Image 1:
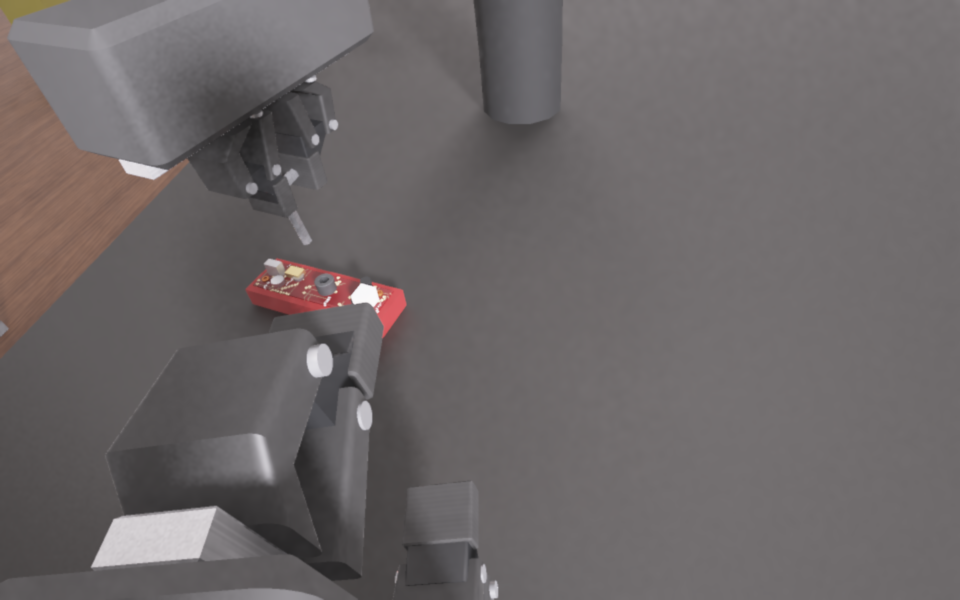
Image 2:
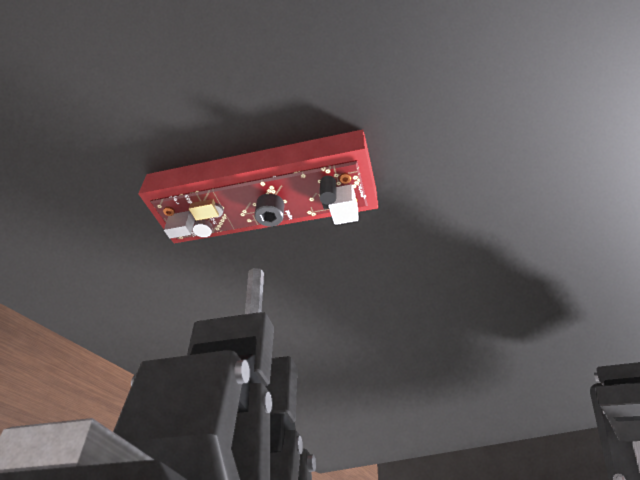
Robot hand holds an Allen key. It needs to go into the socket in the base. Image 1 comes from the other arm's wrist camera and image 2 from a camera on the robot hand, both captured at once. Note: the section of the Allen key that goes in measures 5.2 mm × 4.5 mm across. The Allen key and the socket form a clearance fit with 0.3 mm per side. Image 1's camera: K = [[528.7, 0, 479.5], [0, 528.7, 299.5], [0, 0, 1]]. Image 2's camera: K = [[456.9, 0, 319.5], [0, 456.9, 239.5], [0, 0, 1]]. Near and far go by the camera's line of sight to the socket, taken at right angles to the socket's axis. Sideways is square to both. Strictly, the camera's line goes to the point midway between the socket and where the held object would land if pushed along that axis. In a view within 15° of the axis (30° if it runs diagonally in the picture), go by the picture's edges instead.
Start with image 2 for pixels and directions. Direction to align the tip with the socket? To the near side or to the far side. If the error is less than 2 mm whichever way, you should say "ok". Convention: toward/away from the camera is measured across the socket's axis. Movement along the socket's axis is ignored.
ok
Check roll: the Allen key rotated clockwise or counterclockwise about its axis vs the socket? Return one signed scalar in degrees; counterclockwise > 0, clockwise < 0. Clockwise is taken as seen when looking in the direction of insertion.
-1
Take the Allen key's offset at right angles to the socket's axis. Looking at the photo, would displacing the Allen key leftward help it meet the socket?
No
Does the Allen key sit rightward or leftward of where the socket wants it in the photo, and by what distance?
Leftward, 1.8 mm
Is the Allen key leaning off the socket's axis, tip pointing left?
Yes
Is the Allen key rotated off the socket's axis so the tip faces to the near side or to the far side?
Near side
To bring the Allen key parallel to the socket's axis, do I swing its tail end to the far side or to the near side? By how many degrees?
Near side, 7°
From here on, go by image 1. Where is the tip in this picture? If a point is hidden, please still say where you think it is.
[307, 241]
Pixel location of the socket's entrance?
[323, 279]
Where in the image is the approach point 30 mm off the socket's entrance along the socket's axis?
[307, 236]
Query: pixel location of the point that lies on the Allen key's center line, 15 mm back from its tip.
[295, 220]
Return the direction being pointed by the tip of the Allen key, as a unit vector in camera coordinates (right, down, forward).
[0.12, 0.61, 0.78]
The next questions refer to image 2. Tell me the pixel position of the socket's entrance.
[268, 217]
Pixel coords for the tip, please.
[256, 271]
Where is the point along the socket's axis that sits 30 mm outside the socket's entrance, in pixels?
[260, 281]
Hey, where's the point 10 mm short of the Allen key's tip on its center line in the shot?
[254, 297]
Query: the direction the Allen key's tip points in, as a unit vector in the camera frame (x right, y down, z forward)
[-0.02, -0.81, 0.58]
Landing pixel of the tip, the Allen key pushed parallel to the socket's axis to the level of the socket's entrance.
[263, 217]
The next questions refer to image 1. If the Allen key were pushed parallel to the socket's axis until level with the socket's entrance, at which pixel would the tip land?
[321, 278]
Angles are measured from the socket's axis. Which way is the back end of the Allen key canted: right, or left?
It's canted left.
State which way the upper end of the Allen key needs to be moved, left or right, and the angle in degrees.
Right, 6 degrees
